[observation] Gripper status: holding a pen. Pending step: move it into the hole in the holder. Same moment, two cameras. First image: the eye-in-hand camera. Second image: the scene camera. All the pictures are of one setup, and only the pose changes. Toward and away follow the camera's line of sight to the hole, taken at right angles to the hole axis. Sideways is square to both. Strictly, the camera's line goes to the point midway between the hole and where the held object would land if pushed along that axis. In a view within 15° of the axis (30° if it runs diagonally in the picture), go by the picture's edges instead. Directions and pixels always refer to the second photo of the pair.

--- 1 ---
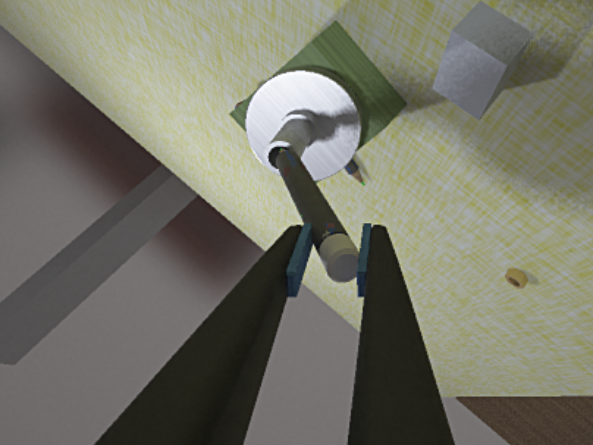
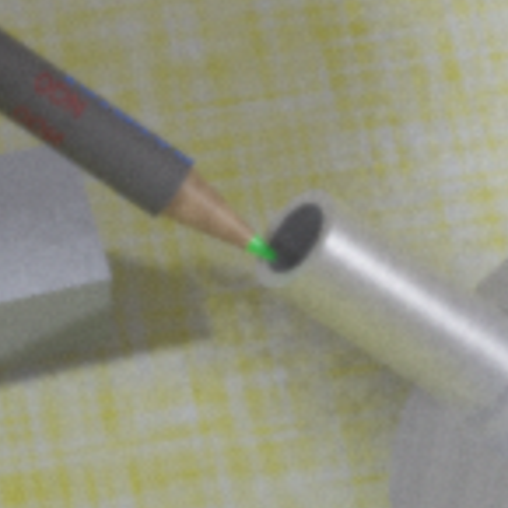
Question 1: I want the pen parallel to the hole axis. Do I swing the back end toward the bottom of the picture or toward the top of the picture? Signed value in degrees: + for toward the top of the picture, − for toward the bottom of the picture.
-1

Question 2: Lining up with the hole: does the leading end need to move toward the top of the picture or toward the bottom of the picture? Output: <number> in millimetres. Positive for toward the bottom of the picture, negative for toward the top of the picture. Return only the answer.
-3.7

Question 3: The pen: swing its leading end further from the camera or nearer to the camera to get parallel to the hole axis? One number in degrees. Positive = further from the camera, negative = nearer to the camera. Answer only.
21

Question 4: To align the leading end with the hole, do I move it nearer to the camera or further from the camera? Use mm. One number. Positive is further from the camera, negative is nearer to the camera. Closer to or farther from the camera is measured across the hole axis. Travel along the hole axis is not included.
-1.0

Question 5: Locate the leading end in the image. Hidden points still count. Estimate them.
[274, 258]

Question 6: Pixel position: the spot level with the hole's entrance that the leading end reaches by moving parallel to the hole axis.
[276, 259]

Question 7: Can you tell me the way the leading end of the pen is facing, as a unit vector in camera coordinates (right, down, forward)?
[0.82, 0.55, 0.18]

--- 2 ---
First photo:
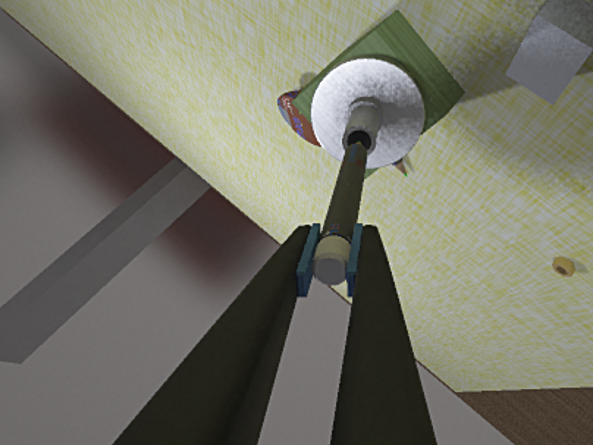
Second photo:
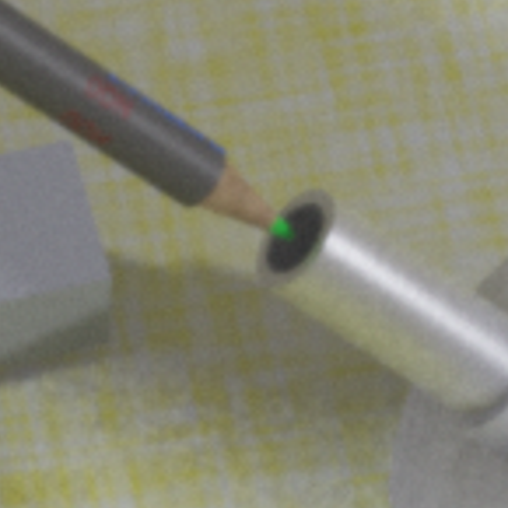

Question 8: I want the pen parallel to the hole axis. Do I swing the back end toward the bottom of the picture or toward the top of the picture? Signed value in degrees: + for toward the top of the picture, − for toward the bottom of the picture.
0

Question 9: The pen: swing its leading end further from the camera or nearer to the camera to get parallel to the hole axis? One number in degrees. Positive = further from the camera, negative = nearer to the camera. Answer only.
0

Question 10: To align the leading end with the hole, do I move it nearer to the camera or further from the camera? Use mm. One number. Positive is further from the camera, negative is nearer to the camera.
0.0

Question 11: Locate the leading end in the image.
[291, 236]

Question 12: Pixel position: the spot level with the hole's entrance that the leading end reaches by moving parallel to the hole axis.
[295, 238]

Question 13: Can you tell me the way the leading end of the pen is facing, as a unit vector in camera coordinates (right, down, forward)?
[0.73, 0.45, 0.51]
